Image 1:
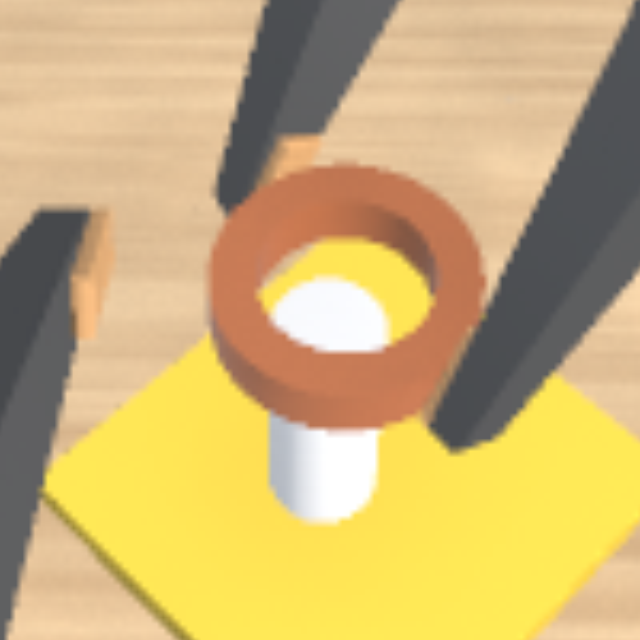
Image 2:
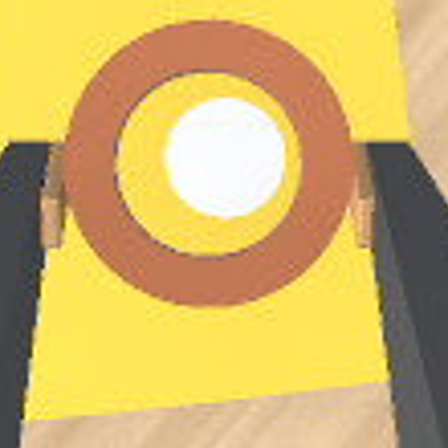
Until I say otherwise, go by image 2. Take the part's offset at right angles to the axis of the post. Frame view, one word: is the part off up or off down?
down
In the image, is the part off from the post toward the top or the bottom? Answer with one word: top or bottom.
bottom
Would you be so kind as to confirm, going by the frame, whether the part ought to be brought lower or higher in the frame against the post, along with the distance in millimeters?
Higher, 0.8 mm
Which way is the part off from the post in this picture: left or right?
left
